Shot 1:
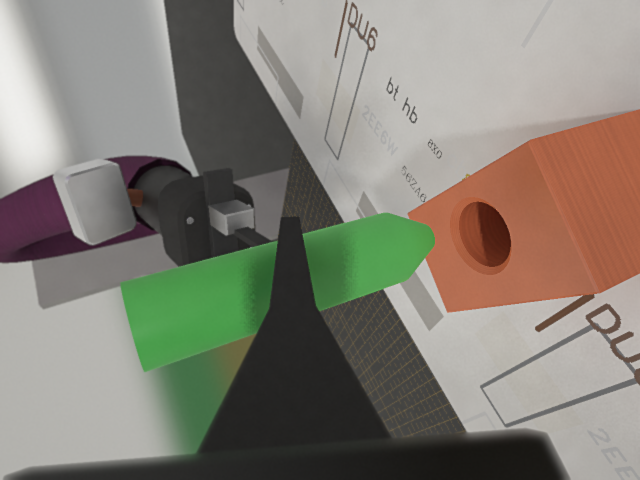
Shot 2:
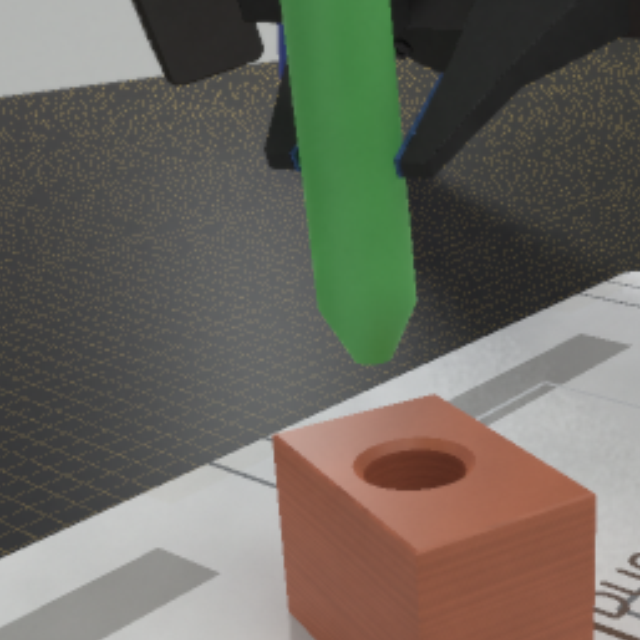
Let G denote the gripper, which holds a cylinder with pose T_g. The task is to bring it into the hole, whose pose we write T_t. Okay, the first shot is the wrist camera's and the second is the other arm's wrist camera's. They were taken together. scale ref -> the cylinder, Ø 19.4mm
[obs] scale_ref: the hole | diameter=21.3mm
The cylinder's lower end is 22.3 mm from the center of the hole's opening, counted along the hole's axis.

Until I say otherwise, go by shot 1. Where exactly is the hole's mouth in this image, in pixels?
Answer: (478, 236)
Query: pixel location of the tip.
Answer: (425, 236)
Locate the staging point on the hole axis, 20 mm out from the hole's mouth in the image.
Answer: (427, 255)
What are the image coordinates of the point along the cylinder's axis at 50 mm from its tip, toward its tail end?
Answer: (257, 288)
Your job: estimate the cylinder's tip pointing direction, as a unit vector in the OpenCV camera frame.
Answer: [0.89, -0.24, 0.39]
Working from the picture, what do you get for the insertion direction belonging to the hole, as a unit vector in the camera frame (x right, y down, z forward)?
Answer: [0.89, -0.28, 0.36]
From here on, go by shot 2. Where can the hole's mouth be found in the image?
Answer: (414, 462)
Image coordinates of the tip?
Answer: (373, 358)
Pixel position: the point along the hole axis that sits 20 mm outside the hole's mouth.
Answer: (410, 373)
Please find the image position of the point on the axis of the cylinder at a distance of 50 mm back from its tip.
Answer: (346, 107)
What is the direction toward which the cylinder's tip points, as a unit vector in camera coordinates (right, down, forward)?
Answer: [0.03, 0.93, 0.37]
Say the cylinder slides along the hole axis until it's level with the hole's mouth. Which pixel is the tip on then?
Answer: (379, 457)
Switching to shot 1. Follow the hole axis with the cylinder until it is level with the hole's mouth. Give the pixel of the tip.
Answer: (485, 216)
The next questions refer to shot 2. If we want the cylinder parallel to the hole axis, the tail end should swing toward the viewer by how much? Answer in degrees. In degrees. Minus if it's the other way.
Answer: 1
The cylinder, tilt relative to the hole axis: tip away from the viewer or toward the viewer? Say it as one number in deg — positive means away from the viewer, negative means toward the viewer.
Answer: -1
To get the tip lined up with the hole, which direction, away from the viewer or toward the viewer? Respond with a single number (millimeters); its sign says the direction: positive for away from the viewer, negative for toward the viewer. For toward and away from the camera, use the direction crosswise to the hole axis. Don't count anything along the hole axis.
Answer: -3.3
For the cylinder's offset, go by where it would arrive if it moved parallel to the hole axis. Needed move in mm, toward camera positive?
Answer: 3.3 mm
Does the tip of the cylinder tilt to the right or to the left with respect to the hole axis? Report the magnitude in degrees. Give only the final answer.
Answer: Right, 3 deg
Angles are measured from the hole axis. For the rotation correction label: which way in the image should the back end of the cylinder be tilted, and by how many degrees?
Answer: Right, 3°
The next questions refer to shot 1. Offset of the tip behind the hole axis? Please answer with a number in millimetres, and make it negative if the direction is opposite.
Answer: -6.2
